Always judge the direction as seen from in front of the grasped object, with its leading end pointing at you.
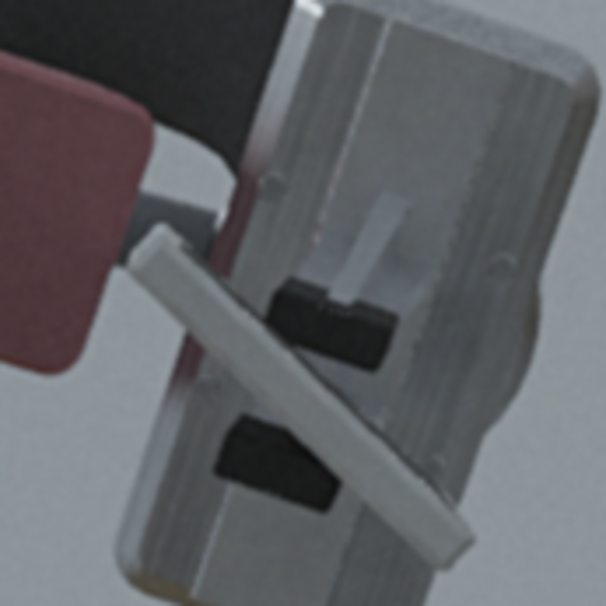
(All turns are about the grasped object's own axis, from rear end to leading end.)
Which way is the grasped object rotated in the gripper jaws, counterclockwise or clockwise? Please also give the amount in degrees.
clockwise, 24.9 deg
